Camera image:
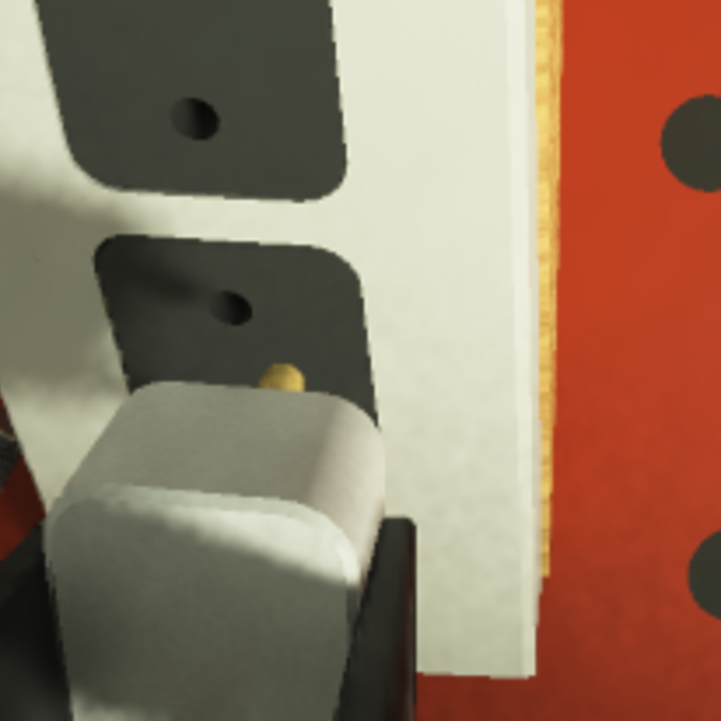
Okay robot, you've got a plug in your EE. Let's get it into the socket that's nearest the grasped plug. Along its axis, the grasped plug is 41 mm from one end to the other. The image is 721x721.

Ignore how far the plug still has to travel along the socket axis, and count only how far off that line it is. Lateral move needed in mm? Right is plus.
-7.8 mm
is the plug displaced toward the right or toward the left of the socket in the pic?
toward the right
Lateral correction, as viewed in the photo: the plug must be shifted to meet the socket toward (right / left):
Left
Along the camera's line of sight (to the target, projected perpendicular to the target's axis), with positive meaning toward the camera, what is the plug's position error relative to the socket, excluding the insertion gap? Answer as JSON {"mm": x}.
{"mm": 7.6}
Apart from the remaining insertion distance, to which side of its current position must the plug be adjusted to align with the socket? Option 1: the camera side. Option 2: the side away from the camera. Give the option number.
2
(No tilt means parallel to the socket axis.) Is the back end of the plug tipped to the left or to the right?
left
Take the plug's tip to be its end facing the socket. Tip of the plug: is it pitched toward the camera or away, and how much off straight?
Away, 22°
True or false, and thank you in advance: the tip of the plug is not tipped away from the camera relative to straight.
False
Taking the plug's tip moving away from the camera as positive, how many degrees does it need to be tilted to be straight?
-22°
